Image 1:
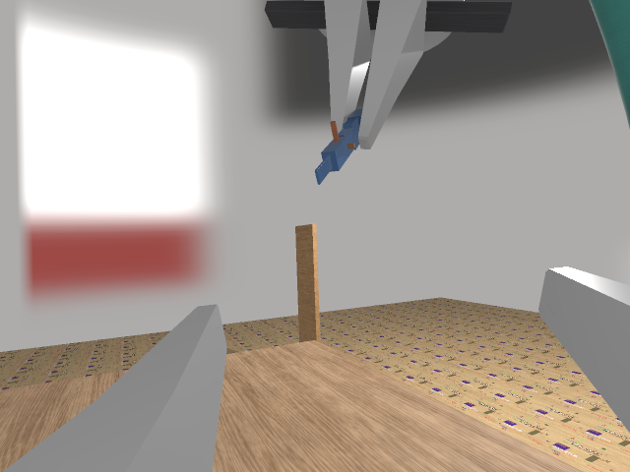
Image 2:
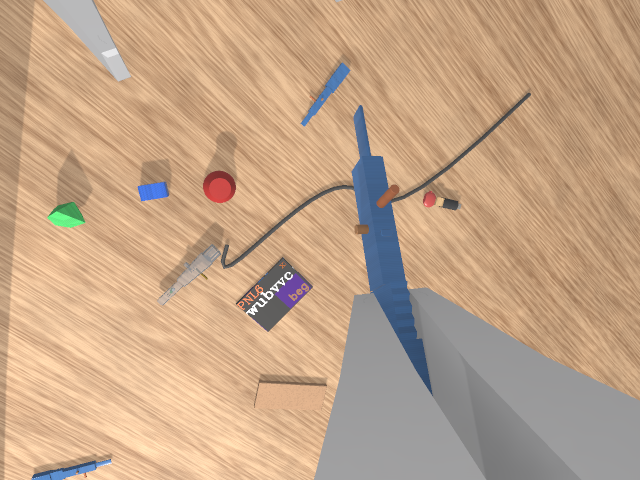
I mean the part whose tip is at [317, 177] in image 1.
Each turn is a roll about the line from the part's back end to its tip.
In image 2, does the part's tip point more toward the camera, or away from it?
away
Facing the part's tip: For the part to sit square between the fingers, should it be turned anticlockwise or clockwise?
clockwise
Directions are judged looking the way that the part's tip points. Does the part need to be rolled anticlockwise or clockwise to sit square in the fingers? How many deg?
14 degrees anticlockwise
